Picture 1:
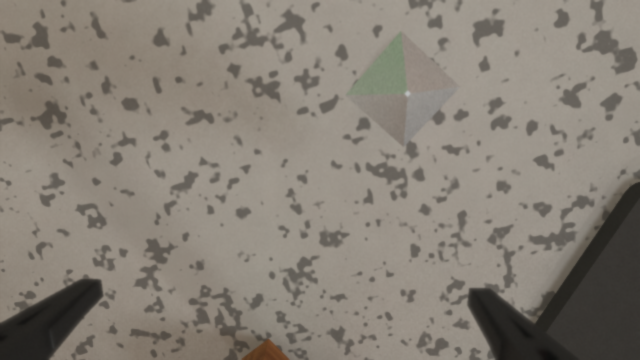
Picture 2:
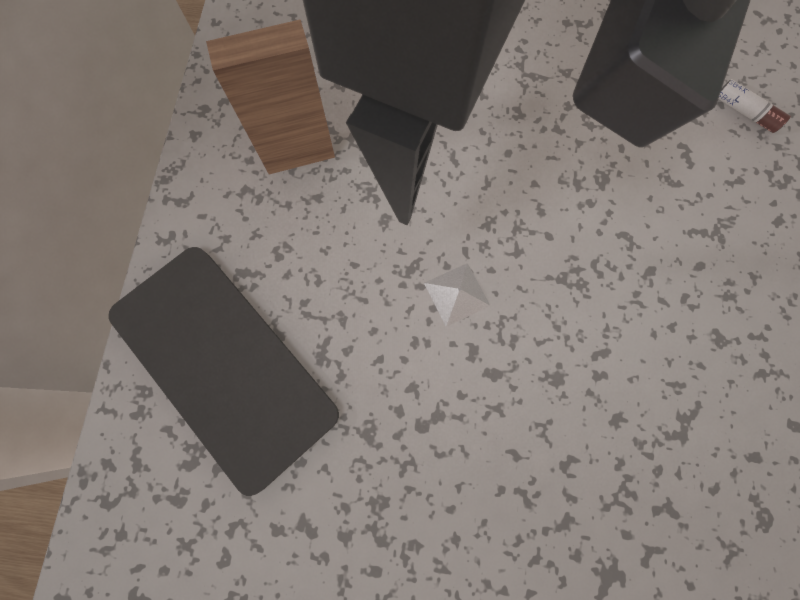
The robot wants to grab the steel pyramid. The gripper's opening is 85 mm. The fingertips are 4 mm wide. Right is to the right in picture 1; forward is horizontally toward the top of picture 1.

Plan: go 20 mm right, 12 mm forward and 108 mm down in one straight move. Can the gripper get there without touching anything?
No.
